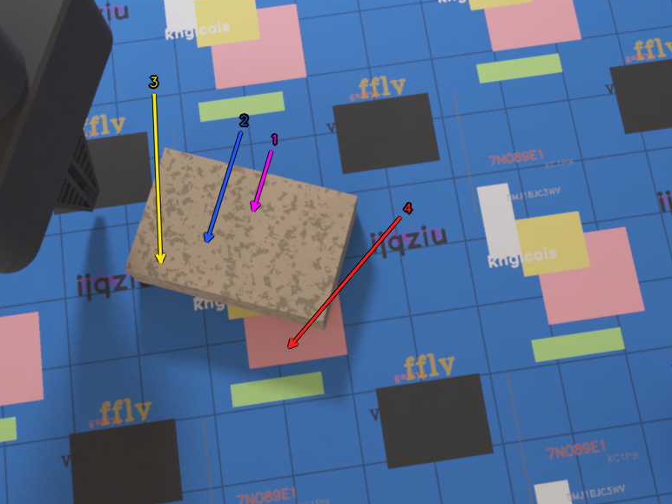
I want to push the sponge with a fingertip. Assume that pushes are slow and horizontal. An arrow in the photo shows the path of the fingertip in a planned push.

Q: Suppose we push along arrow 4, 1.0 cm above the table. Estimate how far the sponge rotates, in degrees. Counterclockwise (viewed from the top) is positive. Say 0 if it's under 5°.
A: -18
